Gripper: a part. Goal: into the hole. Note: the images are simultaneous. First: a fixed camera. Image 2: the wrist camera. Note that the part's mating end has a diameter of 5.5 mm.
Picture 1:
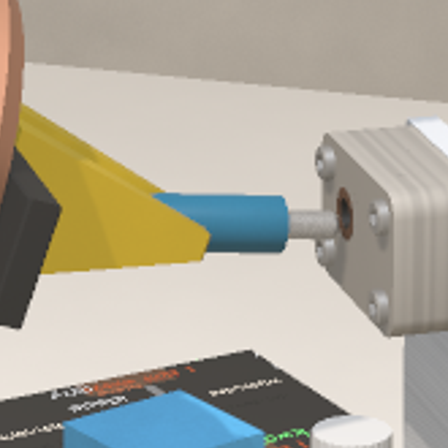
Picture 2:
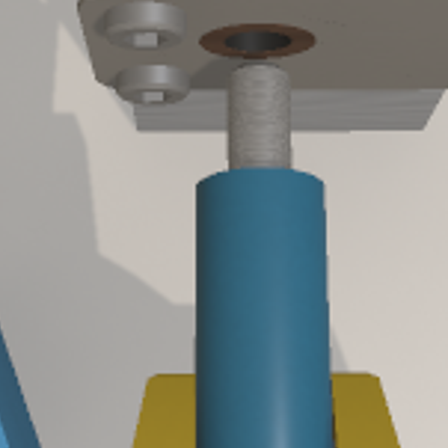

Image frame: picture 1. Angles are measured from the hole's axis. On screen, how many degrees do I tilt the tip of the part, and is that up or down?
6.1°, up
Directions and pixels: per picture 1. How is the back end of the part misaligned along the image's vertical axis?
Tilted up
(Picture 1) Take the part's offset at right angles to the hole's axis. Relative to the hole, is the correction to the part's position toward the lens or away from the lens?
Toward the lens
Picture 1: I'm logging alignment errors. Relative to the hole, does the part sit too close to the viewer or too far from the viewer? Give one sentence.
It sits too far from the viewer.
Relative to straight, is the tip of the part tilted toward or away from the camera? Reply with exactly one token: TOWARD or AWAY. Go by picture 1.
AWAY
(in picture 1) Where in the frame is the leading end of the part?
(335, 225)
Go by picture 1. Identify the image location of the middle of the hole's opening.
(345, 214)
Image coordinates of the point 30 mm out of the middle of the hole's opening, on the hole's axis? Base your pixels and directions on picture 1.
(191, 228)
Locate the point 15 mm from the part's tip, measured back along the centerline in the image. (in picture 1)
(259, 224)
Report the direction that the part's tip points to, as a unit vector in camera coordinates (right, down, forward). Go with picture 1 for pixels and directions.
[0.89, 0.00, 0.45]
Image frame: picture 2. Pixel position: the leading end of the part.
(258, 69)
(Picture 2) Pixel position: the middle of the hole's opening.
(257, 41)
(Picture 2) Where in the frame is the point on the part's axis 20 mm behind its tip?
(261, 291)
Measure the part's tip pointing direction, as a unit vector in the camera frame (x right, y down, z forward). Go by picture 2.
[0.00, -0.92, 0.39]
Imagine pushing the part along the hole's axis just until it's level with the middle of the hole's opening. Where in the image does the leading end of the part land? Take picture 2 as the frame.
(258, 48)
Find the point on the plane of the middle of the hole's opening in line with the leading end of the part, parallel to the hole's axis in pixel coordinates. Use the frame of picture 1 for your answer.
(345, 224)
